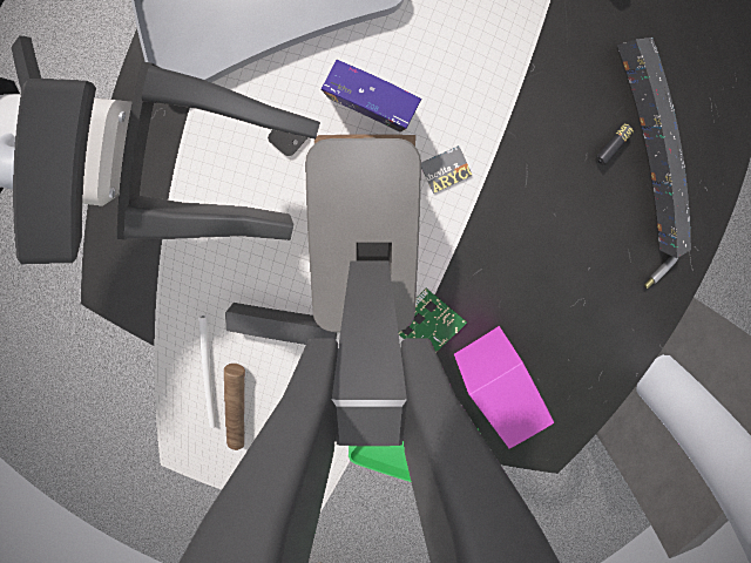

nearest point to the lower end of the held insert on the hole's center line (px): [374, 268]
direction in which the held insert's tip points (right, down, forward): [0.00, -0.41, 0.91]
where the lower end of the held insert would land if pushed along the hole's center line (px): [369, 268]
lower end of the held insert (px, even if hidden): [369, 277]
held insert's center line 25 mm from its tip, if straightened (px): [369, 299]
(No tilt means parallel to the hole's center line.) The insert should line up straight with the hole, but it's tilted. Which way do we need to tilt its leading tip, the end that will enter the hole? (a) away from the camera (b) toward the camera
a
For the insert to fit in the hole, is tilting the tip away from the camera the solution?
Yes
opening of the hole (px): [373, 259]
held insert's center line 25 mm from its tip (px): [369, 302]
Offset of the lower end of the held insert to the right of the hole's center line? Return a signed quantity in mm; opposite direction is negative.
-2.4
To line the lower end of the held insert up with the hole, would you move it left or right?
right
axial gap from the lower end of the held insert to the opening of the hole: 13.5 mm
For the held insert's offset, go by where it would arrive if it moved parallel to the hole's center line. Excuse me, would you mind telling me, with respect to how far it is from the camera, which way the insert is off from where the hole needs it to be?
Too far from the camera
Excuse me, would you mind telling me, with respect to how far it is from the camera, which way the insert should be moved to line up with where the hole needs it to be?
Nearer the camera
